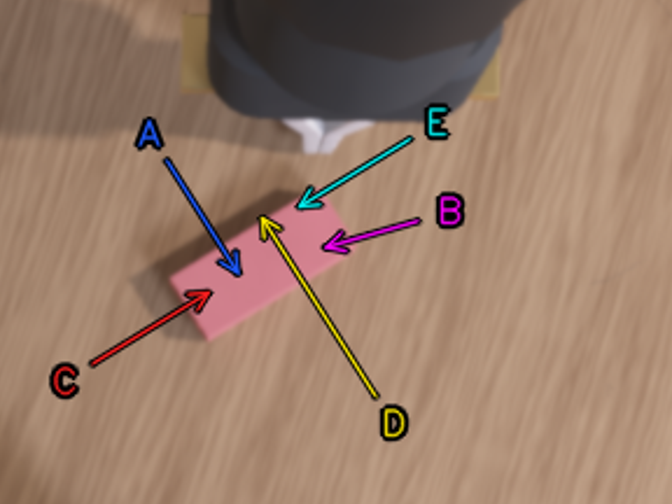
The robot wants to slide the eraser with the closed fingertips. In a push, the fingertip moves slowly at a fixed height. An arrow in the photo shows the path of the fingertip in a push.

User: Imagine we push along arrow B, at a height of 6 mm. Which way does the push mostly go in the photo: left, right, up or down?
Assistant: left

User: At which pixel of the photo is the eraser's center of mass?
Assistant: [262, 265]

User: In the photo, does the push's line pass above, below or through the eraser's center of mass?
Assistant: Through it

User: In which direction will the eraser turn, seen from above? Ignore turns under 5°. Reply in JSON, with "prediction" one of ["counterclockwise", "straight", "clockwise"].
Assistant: {"prediction": "straight"}
